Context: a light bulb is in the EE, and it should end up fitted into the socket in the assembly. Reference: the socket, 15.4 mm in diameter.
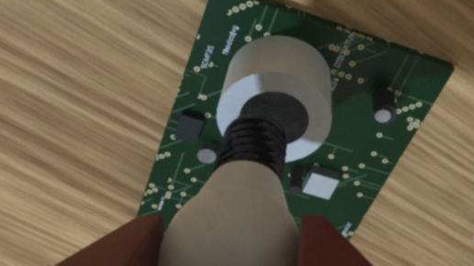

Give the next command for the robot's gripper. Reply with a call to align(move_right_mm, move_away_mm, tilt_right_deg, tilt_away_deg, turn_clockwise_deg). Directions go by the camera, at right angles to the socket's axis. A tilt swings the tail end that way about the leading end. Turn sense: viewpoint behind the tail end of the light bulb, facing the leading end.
align(3.4, -2.3, 1, -1, 0)
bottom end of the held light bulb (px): (256, 137)
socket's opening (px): (274, 119)
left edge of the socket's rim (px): (239, 115)
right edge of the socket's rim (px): (308, 124)
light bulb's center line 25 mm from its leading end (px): (236, 236)
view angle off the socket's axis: 40.0°
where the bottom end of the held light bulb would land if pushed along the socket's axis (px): (258, 125)
